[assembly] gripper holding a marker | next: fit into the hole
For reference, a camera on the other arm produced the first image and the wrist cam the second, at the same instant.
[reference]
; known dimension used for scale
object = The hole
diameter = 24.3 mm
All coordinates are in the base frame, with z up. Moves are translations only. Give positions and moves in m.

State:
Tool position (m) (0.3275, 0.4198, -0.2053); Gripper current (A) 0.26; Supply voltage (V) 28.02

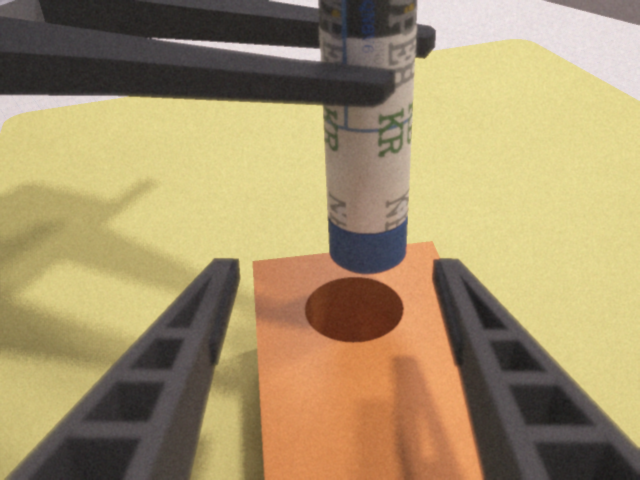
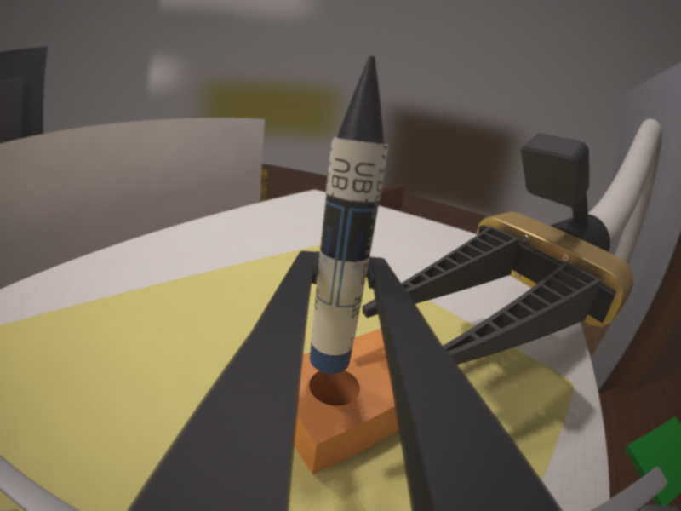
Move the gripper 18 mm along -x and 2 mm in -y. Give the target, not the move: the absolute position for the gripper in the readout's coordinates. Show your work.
Now at (0.3275, 0.4198, -0.2053)
Move by (-0.0180, -0.0020, 0.0000)
x: 0.3275 - 0.0180 = 0.3095
y: 0.4198 - 0.0020 = 0.4178
z: -0.2053 + 0.0000 = -0.2053
So: (0.3095, 0.4178, -0.2053)
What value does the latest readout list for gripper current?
0.26 A
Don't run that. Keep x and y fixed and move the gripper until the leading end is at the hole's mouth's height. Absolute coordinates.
(0.3275, 0.4198, -0.2200)
